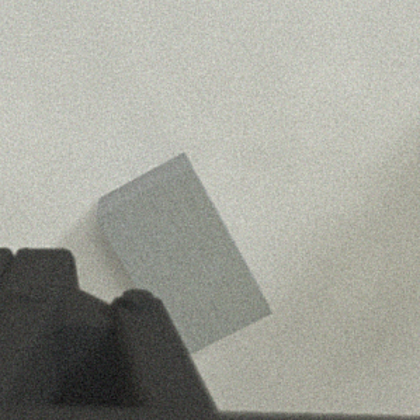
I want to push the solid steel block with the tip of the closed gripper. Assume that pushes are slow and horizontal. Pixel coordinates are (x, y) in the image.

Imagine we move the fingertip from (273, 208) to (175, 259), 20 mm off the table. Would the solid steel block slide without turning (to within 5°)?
Yes.

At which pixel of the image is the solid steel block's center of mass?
(182, 253)

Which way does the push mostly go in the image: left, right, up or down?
left
